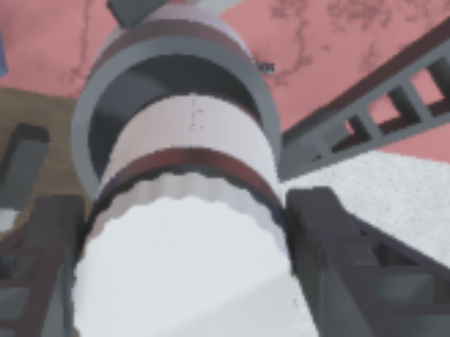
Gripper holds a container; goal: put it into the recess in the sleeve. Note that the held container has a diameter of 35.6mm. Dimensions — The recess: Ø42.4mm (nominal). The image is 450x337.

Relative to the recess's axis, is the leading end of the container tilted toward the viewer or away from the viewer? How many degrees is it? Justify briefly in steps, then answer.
Leading end at (192, 163)
50 mm back along its center line: (187, 243)
If it were straight, that would be at (202, 243)
The difference has a component of 1.4 px toward the viewer
At about 5.37 px/mm, that's 1.4 / 5.37 = 0.3 mm
Its tail end leans asin(0.3 / 50) = 0° that way
Answer: 0 degrees
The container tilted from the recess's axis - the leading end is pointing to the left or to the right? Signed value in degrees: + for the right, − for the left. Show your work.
Leading end at (192, 163)
50 mm back along its center line: (187, 243)
If it were straight, that would be at (202, 243)
The difference has a component of 14.5 px to the left
At about 5.73 px/mm, that's 14.5 / 5.73 = 2.5 mm
Its tail end leans asin(2.5 / 50) = 3° that way, so its leading end points to the right
Answer: 3
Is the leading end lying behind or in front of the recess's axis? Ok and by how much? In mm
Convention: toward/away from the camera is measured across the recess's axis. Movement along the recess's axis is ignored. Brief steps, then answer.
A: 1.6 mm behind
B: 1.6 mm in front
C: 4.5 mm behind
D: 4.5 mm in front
Leading end at (192, 163), recess at (176, 141)
Gap along the axis ≈ 15.2 mm
Pushed straight in, it lands at (190, 146)
Its miss has a component of 6.3 px away from the viewer
Scale that way ≈ 4.01 px/mm
Offset = 6.3 / 4.01 = 1.6 mm
Answer: A
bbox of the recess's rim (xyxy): [88, 54, 264, 224]
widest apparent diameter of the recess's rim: 176 px
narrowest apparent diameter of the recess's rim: 169 px
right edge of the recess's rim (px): (264, 132)
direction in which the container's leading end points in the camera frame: [0.03, -0.26, 0.97]
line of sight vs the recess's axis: 15 degrees
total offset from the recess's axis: 3.7 mm
